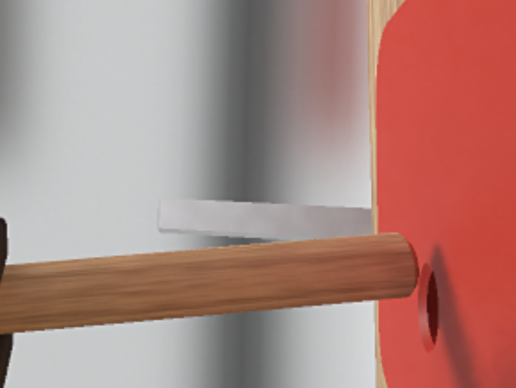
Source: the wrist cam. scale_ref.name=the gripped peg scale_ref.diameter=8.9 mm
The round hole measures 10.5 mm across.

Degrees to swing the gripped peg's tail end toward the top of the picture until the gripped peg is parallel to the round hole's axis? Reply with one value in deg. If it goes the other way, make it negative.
8
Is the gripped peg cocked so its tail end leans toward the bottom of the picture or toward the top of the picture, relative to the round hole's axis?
down
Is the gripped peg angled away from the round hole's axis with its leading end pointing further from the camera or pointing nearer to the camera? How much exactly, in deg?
further, 13°
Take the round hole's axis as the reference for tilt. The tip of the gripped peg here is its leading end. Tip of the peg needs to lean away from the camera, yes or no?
No
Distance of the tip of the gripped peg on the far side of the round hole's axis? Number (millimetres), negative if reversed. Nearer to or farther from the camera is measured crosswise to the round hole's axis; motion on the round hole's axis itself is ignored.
-4.6
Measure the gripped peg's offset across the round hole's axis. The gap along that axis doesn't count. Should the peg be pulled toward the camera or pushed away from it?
pushed
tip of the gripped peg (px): (407, 264)
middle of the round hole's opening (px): (427, 307)
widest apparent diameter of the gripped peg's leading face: 50 px
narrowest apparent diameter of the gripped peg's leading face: 21 px
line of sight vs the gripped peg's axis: 66°
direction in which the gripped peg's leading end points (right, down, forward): [0.99, -0.06, 0.10]
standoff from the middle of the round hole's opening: 3.6 mm
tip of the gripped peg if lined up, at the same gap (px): (401, 305)
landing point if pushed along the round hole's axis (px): (434, 265)
